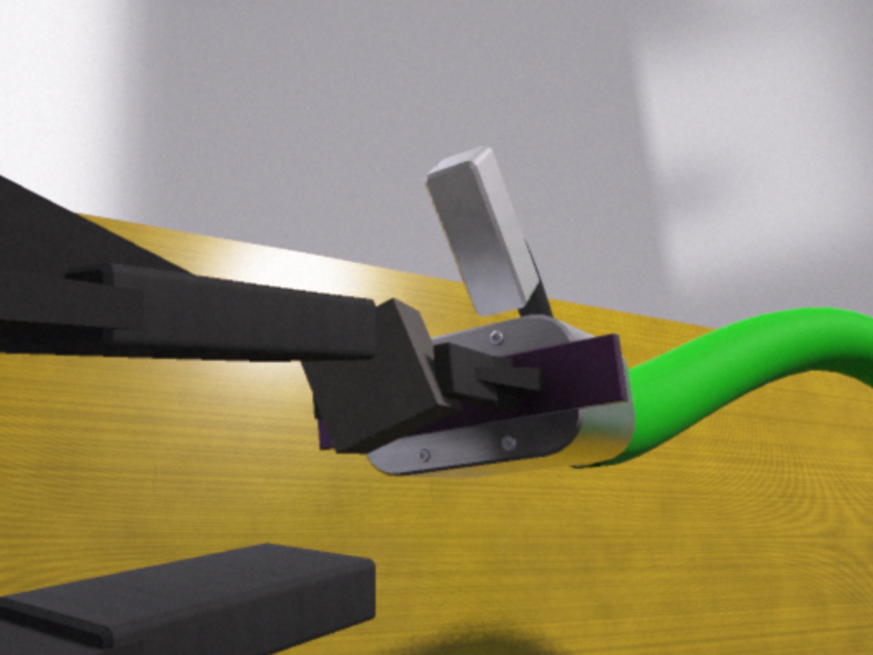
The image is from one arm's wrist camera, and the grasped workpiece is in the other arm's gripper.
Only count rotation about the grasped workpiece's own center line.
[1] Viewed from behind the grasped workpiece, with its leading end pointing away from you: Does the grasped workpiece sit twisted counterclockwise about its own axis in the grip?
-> No

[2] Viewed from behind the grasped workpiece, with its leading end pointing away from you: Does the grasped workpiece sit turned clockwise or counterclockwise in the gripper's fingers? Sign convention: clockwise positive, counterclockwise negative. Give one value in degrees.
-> 16
